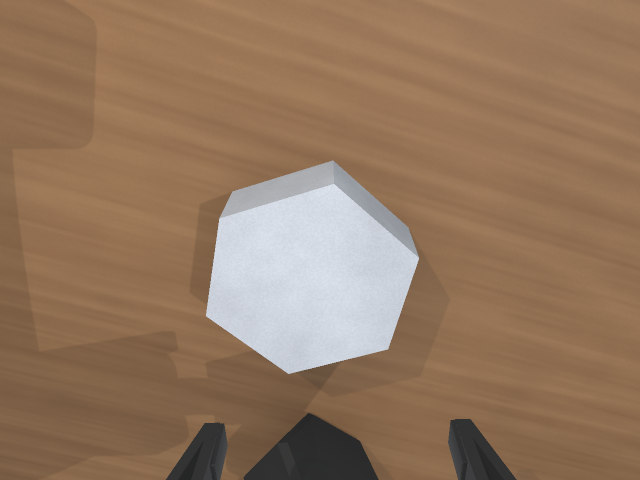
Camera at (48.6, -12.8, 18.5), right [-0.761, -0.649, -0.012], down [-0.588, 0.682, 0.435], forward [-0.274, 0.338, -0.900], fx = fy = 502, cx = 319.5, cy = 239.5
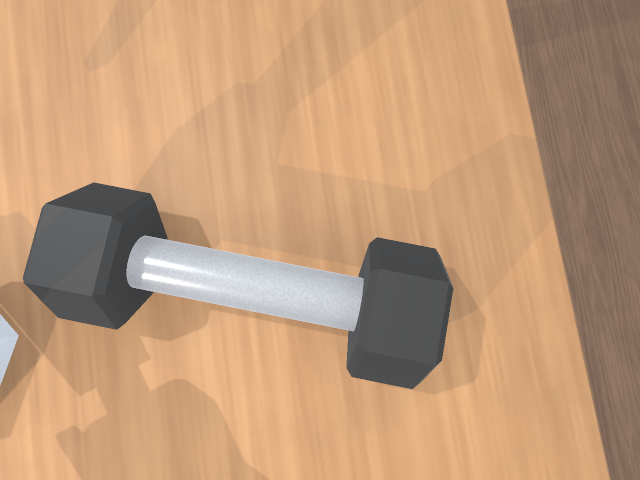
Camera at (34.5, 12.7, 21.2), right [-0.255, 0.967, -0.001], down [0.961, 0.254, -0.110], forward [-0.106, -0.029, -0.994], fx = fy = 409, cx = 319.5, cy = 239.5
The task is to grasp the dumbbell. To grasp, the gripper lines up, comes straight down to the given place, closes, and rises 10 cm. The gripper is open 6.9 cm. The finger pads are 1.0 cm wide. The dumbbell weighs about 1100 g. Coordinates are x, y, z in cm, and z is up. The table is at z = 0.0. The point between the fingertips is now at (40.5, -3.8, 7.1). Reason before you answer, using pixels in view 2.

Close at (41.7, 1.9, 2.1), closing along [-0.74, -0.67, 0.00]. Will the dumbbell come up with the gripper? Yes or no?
Open fingertips: (17, 310) and (78, 449)
Their height above the table: 2.1 cm
Way in: clear.
Between the pads: nothing. They close 1.4 cm to the side of it.
Answer: No
